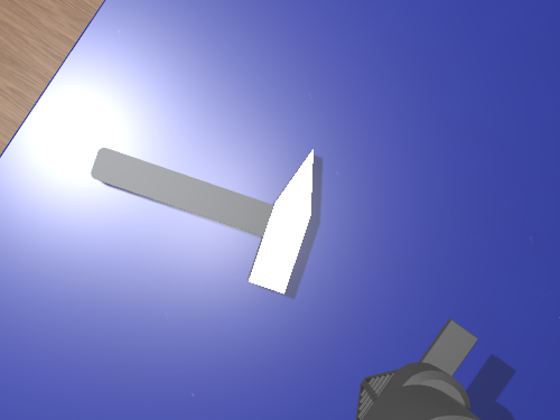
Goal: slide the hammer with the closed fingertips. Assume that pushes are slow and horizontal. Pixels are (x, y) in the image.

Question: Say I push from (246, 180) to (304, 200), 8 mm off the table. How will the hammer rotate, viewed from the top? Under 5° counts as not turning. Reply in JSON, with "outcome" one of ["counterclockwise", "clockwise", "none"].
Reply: {"outcome": "clockwise"}
